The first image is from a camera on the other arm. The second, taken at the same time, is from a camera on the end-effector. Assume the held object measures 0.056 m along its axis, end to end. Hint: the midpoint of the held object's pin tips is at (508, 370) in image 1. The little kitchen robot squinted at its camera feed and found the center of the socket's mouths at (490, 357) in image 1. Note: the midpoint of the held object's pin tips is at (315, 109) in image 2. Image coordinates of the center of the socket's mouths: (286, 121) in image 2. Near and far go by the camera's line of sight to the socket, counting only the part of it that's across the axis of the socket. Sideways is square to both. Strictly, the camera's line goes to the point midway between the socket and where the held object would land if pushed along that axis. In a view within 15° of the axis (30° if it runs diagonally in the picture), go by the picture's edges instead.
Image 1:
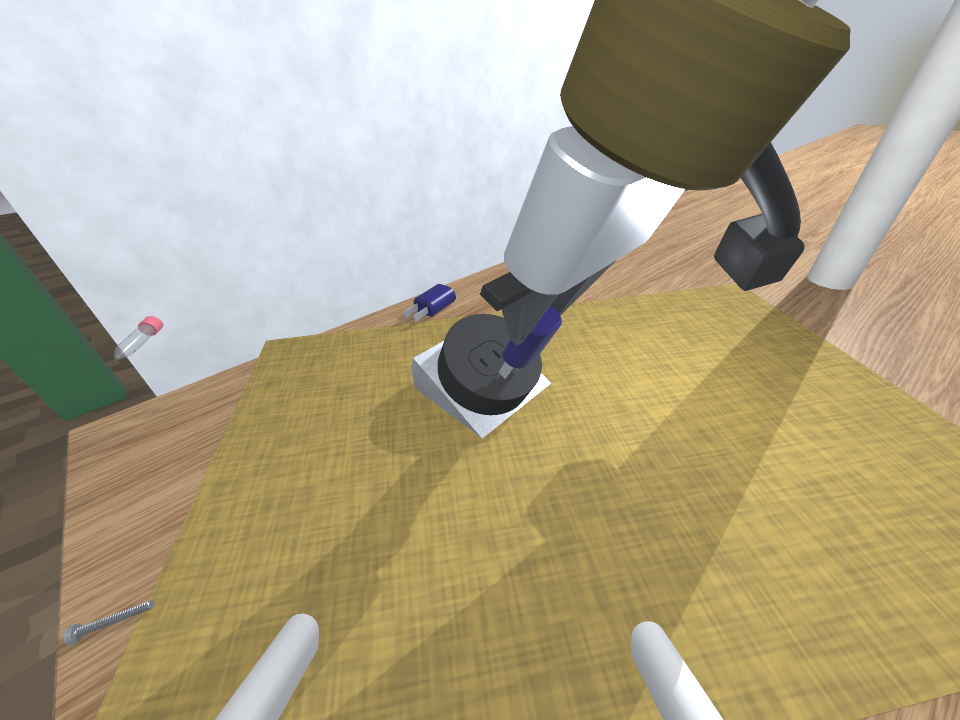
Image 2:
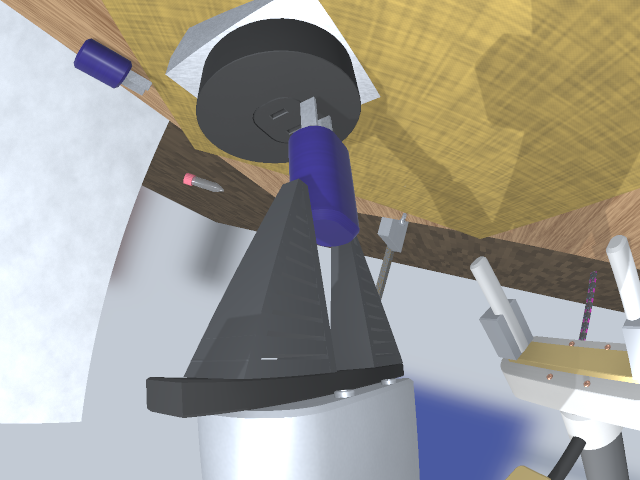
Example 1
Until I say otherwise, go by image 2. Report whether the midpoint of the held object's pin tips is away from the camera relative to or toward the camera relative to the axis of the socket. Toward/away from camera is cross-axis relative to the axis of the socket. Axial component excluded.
Toward
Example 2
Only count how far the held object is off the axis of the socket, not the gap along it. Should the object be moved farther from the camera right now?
Yes
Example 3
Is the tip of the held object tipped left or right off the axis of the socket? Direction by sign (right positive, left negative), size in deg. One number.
1
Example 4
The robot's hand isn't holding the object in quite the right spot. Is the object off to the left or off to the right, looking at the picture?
It's off to the right.
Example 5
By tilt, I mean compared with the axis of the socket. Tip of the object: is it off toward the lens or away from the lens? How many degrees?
Away from the lens, 2°
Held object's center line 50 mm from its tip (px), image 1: (539, 323)
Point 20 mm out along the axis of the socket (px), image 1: (499, 341)
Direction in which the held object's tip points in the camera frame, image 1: [-0.29, 0.55, 0.78]
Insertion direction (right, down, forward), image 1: [-0.27, 0.53, 0.80]
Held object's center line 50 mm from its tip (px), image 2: (325, 218)
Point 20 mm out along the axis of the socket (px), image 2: (288, 158)
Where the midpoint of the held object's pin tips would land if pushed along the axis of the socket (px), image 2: (315, 105)
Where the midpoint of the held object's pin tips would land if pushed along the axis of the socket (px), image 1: (507, 373)
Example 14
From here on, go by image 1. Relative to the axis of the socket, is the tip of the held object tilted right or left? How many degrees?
Left, 1°
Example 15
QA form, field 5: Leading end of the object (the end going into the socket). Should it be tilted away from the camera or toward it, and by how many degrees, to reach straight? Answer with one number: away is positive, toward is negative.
2°
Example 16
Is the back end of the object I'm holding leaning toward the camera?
No.
